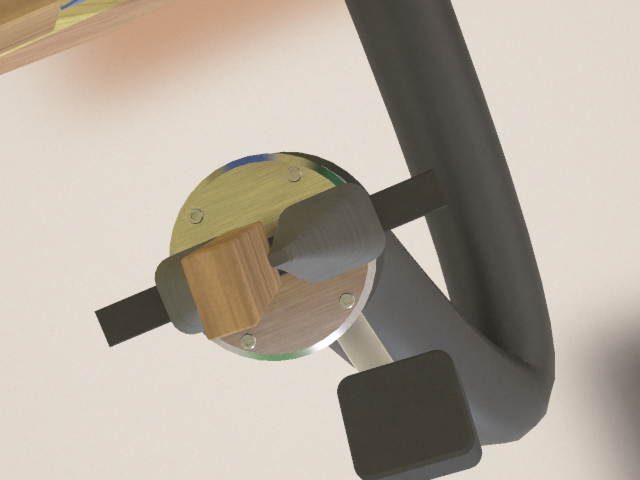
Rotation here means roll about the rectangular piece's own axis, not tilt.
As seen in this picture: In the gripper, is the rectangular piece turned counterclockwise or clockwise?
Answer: clockwise
